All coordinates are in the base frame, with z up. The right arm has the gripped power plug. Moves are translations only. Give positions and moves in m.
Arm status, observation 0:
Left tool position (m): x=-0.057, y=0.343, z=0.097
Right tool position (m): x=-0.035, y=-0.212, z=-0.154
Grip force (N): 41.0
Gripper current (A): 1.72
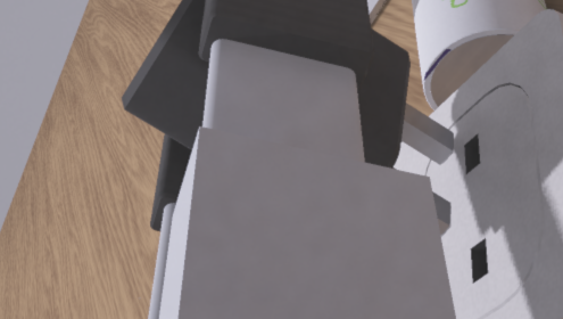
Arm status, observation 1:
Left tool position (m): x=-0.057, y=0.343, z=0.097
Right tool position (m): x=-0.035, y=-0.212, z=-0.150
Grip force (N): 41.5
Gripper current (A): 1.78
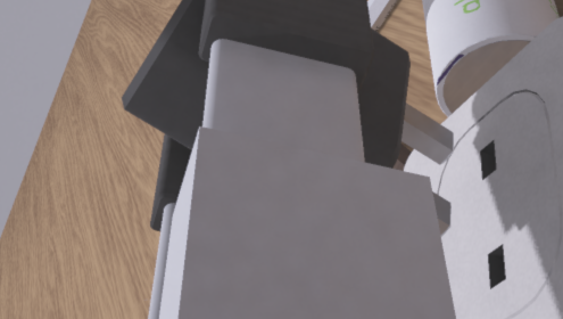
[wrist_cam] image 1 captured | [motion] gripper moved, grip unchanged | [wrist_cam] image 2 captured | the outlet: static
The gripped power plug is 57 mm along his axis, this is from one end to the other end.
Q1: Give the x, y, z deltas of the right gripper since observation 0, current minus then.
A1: x=0.000, y=0.000, z=0.004

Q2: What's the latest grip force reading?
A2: 41.5 N
